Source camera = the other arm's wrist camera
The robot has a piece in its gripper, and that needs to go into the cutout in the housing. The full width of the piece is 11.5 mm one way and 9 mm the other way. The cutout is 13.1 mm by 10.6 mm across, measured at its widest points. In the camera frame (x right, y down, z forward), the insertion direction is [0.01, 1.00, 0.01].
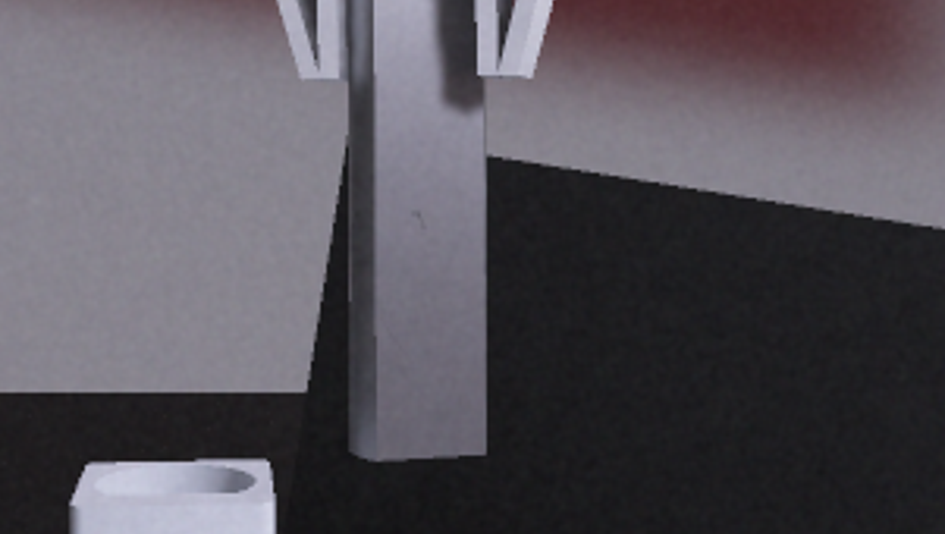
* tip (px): (418,449)
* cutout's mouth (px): (175,481)
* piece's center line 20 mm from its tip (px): (417,212)
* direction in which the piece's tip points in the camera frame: [0.01, 1.00, 0.01]
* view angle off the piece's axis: 78°
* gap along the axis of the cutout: 1.4 mm
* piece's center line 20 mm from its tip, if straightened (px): (415,212)
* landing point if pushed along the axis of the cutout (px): (418,466)
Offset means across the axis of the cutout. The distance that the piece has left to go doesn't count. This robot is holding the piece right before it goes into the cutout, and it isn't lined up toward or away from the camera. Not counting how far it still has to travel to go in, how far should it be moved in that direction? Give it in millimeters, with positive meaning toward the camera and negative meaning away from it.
+4.7 mm
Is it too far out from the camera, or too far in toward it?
Too far out from the camera, 4.7 mm.
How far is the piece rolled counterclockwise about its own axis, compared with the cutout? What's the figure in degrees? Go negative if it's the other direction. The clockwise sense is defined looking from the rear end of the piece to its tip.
12
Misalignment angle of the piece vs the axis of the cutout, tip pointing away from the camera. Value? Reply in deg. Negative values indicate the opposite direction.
0
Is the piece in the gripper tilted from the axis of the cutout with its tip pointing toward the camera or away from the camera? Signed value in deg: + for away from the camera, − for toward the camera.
0
